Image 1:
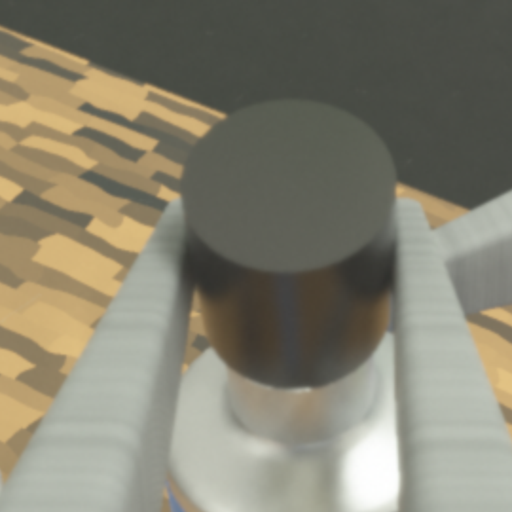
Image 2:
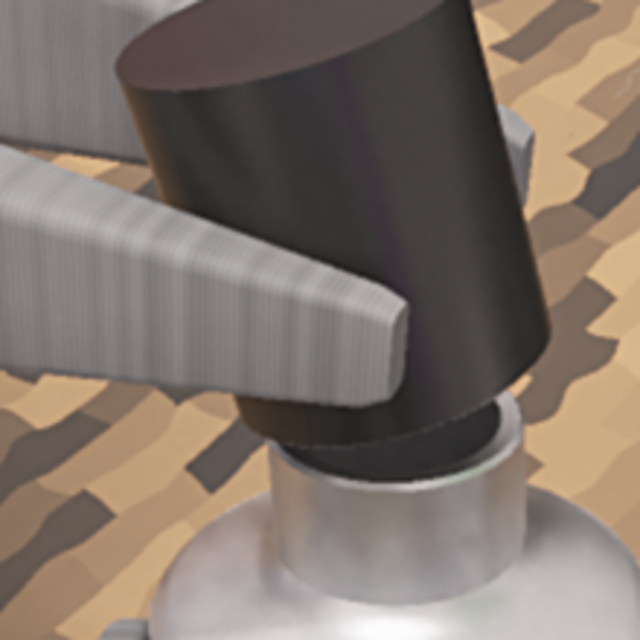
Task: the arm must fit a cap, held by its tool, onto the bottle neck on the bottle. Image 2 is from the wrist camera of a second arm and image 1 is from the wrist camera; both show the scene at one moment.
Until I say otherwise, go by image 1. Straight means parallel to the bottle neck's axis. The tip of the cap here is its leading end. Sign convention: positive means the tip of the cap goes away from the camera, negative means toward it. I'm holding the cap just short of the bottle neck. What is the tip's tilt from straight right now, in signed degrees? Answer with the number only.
14
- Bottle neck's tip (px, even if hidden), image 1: (297, 332)
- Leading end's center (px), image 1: (296, 307)
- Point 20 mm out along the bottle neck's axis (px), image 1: (286, 212)
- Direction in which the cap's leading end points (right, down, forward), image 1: [0.00, 0.59, 0.81]
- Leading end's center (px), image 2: (394, 364)
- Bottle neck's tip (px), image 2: (395, 417)
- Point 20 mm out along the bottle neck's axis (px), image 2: (386, 160)
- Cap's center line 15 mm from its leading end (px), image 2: (335, 171)
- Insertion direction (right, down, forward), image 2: [0.00, 0.79, 0.61]
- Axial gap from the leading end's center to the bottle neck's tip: 4 mm
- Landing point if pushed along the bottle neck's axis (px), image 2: (396, 418)
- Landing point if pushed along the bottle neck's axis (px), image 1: (298, 332)

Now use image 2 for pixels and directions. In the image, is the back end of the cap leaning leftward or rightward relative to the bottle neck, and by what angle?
Leftward, 14°

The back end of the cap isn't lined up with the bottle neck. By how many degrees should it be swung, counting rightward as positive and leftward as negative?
+14°
